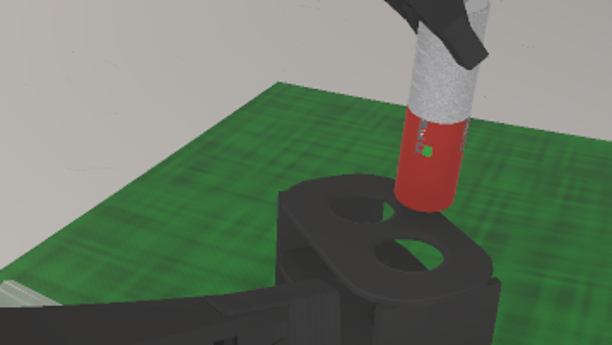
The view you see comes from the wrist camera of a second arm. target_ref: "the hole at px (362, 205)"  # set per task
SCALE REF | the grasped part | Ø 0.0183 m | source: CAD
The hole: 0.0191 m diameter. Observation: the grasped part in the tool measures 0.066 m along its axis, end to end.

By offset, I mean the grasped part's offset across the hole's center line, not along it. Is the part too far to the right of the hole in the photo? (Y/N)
Y
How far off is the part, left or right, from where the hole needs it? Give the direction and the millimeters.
18.0 mm right
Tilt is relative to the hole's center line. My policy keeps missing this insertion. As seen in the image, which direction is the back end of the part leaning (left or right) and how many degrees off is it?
Right, 3 degrees
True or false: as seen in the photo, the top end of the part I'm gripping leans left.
False
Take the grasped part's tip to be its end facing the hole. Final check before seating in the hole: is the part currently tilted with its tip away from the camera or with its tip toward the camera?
It is tilted with its tip 9° away from the camera.
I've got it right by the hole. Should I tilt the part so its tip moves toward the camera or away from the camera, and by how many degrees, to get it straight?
Tip toward the camera, 9°
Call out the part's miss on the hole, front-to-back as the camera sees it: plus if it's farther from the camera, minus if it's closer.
+4.2 mm
